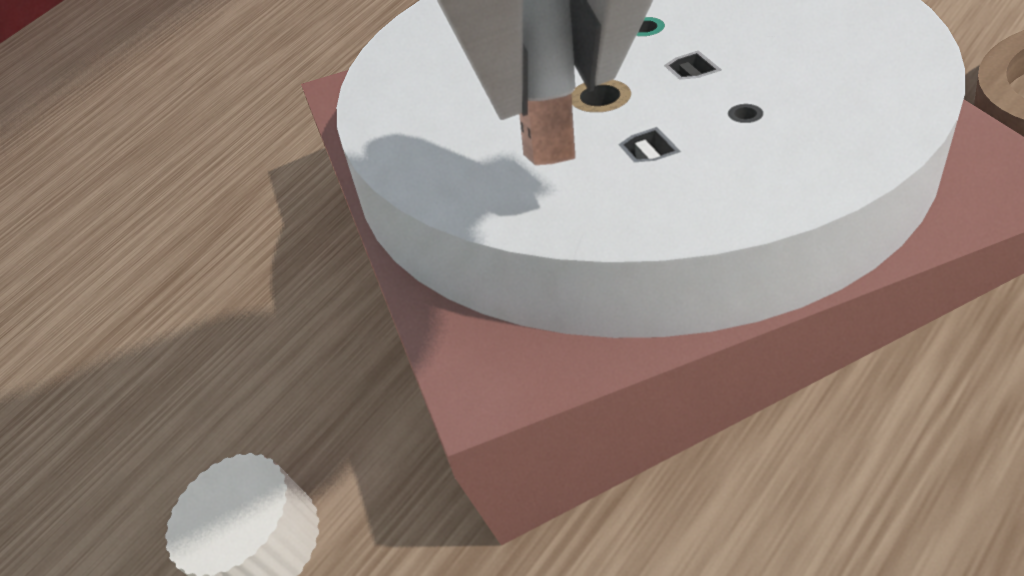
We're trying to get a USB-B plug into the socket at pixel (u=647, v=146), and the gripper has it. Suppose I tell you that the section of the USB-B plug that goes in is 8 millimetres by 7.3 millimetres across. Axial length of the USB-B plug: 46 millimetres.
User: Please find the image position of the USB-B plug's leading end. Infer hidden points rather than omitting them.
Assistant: [548, 156]
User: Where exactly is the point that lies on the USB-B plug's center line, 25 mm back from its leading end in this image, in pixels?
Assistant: [535, 11]
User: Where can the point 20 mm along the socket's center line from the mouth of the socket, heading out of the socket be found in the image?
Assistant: [646, 55]
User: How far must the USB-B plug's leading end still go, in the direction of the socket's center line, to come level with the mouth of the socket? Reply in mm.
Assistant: 11.8 mm
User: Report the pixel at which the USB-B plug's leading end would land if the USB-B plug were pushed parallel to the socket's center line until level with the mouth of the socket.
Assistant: [554, 208]
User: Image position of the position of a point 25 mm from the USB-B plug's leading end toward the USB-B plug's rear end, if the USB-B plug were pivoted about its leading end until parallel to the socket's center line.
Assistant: [532, 25]
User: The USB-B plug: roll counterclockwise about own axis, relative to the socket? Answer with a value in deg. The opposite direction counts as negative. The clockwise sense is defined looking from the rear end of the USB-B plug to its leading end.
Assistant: 0.0
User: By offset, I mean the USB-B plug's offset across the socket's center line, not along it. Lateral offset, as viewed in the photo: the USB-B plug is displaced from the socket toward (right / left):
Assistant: Left
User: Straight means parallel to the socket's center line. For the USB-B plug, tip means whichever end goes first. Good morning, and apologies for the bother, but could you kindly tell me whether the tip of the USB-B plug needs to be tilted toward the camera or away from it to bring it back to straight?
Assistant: Away
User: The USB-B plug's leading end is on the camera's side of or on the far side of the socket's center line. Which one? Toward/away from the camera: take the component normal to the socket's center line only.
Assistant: camera's side
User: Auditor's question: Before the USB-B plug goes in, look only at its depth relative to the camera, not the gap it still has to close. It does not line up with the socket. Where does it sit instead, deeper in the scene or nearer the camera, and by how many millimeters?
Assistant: Nearer the camera, 17.5 mm
